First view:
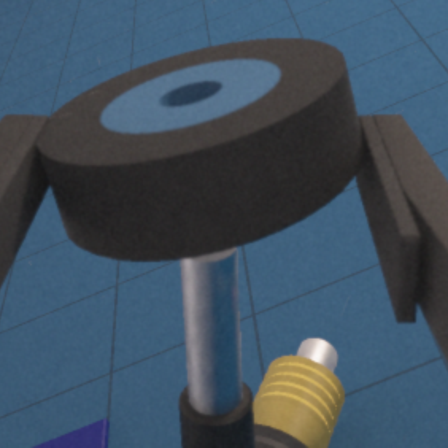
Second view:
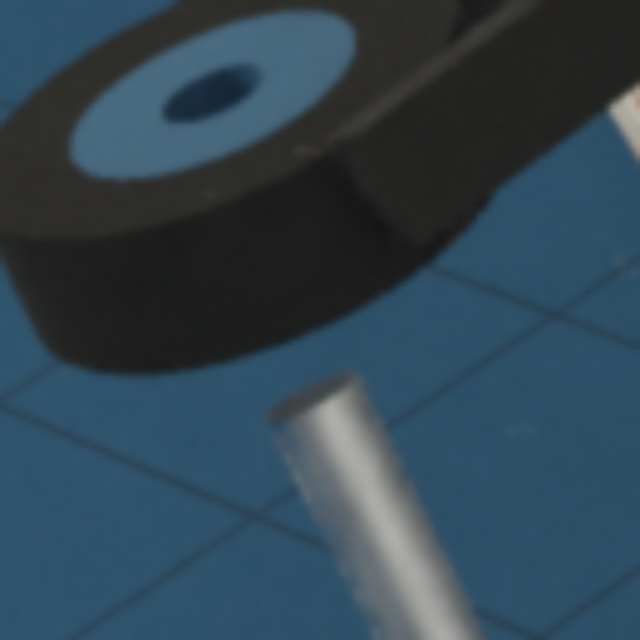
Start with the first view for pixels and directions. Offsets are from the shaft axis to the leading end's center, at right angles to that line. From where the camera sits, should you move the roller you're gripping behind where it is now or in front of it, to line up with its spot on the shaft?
Behind
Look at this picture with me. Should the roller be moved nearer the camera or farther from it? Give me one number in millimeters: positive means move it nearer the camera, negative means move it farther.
-4.8 mm
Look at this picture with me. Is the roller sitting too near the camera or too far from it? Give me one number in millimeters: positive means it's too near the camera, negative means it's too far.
+4.8 mm
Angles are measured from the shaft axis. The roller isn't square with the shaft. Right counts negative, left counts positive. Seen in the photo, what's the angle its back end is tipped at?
12°
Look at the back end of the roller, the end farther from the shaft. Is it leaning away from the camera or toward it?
Away
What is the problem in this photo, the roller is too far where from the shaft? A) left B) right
B
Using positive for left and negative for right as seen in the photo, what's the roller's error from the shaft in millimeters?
-1.5 mm
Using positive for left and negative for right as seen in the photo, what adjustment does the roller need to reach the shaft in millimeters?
+1.5 mm
